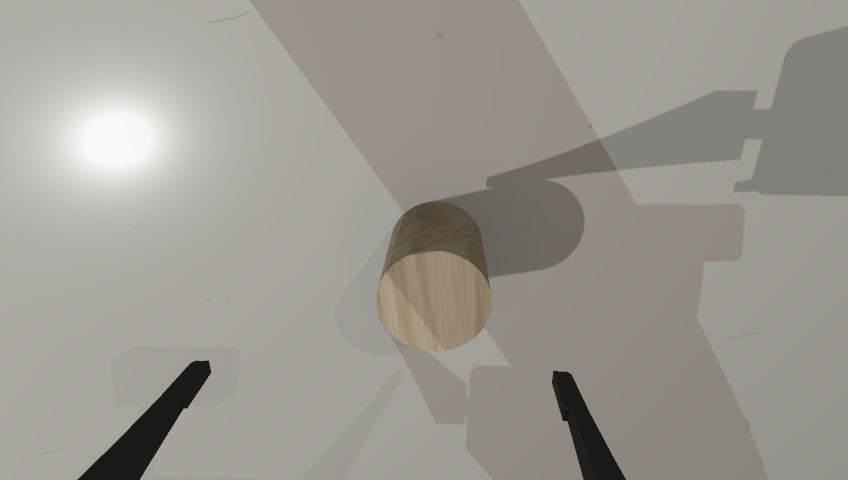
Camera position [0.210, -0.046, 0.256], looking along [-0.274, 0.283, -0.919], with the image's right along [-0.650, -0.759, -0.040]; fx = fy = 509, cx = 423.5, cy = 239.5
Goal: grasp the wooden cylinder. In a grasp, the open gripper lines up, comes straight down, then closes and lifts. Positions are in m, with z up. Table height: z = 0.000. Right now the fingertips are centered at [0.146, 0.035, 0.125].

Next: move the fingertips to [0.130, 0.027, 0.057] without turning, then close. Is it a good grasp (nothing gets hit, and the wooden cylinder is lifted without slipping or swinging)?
Yes.

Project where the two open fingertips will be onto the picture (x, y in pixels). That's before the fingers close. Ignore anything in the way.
[312, 285] and [558, 291]

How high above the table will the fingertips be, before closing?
0.057 m

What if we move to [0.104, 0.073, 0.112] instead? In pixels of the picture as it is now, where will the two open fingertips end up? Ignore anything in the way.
[243, 466] and [526, 477]

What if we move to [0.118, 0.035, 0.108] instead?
[287, 386] and [588, 396]

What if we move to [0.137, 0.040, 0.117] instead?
[230, 376] and [550, 386]
